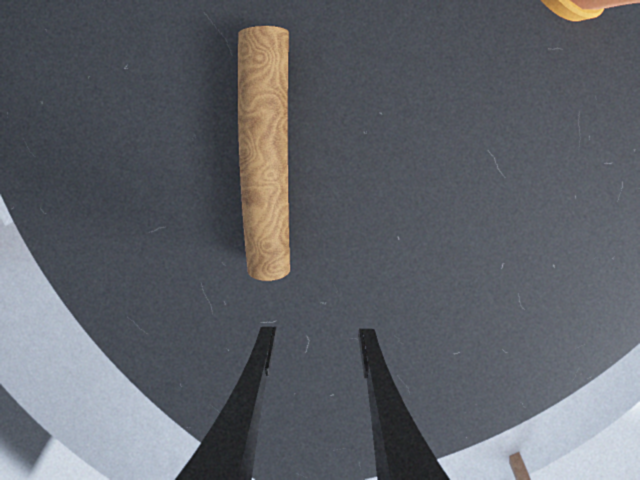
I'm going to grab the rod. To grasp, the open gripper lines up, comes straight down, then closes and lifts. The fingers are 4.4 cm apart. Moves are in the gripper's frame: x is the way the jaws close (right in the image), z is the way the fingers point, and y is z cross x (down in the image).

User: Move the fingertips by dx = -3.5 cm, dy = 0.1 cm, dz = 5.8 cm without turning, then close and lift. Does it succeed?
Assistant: No.

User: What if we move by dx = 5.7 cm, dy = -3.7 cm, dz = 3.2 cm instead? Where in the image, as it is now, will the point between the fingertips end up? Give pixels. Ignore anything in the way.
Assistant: [416, 246]

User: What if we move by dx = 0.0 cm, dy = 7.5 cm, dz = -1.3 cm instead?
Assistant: [315, 425]
